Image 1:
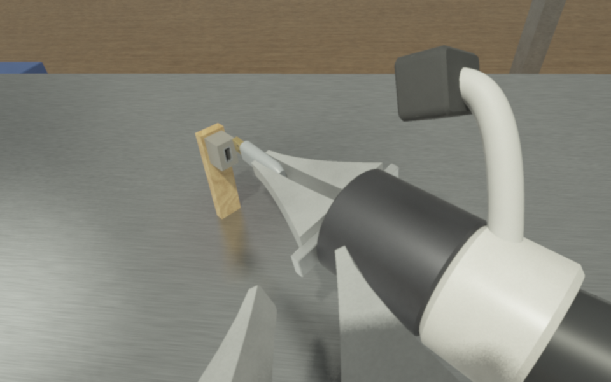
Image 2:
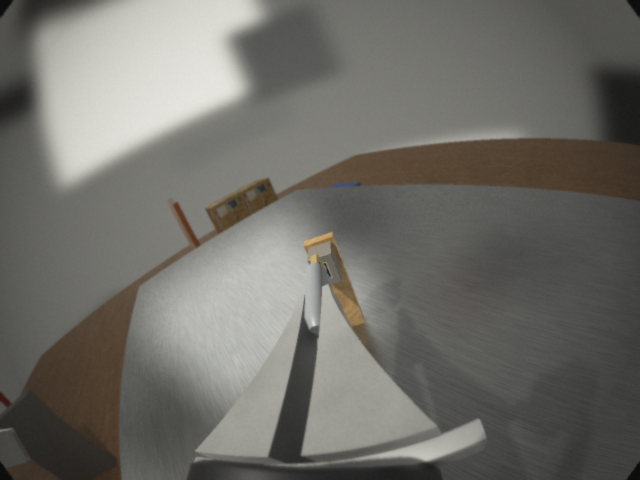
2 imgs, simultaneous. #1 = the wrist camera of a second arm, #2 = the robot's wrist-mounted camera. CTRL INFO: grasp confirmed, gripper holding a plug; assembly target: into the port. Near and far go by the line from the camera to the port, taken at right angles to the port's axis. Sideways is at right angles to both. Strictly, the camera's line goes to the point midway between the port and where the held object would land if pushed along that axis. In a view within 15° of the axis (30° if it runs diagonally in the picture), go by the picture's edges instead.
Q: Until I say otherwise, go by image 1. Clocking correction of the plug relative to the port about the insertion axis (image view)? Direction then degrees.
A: CW 8.9 deg

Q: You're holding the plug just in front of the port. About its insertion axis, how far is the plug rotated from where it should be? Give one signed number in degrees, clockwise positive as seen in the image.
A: -8.9°

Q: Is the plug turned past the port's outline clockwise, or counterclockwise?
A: counterclockwise

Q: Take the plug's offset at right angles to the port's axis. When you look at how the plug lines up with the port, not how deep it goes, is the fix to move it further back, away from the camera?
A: Yes

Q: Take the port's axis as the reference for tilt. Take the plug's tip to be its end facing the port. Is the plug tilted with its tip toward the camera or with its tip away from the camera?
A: It's tilted 4.7° with its tip toward the camera.

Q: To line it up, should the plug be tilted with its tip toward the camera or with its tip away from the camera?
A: Tilt it 4.7° with its tip away from the camera.

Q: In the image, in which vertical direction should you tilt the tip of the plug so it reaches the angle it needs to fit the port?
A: Down

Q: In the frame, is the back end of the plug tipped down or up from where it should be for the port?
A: down

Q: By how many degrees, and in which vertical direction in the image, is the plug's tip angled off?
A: 3.9° up

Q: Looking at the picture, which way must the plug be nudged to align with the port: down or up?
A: Down
